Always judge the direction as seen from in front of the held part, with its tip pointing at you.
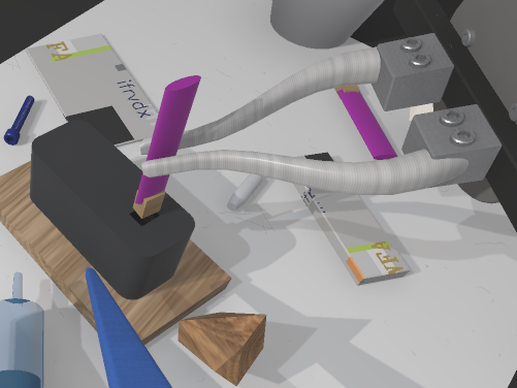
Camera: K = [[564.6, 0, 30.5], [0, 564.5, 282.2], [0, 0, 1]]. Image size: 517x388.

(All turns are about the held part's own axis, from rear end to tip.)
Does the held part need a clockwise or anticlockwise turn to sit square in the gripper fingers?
anticlockwise
